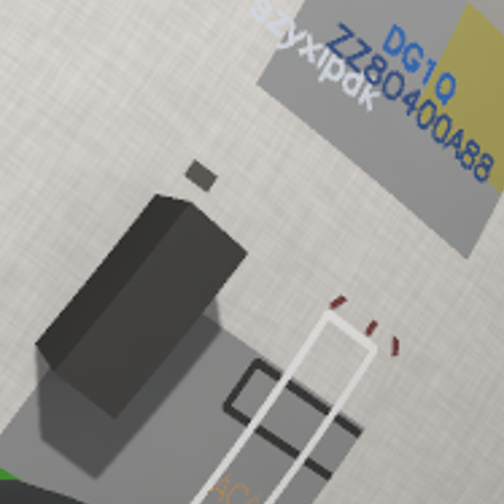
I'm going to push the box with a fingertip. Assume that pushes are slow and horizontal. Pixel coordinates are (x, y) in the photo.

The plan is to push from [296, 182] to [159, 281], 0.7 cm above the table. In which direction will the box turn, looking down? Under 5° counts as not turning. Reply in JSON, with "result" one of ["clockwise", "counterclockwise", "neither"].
{"result": "neither"}
